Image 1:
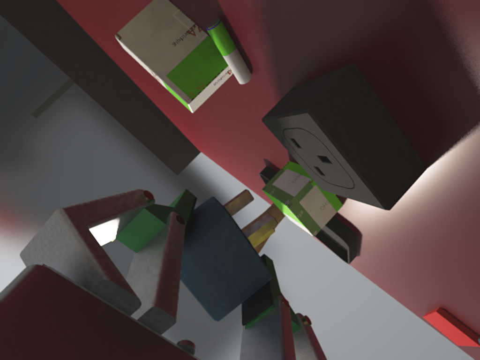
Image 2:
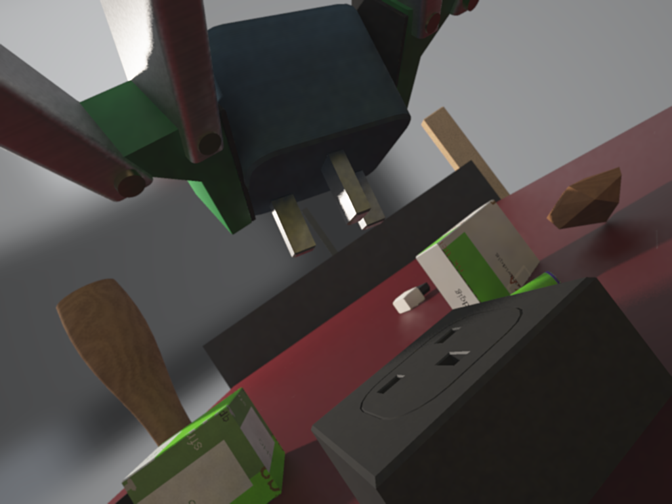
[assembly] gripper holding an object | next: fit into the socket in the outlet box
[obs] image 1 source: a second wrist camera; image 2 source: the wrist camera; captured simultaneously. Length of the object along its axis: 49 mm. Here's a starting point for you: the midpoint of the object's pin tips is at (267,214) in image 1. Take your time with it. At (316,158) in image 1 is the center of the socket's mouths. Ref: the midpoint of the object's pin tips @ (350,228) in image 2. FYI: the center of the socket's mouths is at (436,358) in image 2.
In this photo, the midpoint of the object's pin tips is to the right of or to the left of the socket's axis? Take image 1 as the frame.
Right

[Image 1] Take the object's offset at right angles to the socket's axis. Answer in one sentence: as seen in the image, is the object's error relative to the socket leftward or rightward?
Its error is rightward.
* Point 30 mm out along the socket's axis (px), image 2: (367,261)
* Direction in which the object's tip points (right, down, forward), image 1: [0.80, -0.58, 0.15]
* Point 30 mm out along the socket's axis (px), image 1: (277,199)

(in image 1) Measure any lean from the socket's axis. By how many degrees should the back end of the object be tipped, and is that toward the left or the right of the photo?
9.2°, toward the right.

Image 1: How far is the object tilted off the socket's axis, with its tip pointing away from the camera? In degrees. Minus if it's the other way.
5.2

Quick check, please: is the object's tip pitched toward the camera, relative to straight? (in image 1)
No
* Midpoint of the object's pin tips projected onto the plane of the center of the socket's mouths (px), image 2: (442,358)
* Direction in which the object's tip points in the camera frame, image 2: [0.41, 0.90, -0.13]

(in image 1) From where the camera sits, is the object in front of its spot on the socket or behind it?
in front
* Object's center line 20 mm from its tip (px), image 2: (318,159)
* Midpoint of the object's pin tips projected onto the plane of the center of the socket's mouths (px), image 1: (320,159)
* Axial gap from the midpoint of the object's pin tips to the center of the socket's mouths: 39.4 mm
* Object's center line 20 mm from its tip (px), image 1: (235,238)

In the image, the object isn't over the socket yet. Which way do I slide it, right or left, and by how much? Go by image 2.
Left, 1.3 mm

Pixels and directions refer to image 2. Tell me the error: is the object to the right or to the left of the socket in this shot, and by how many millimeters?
To the right, 1.3 millimeters
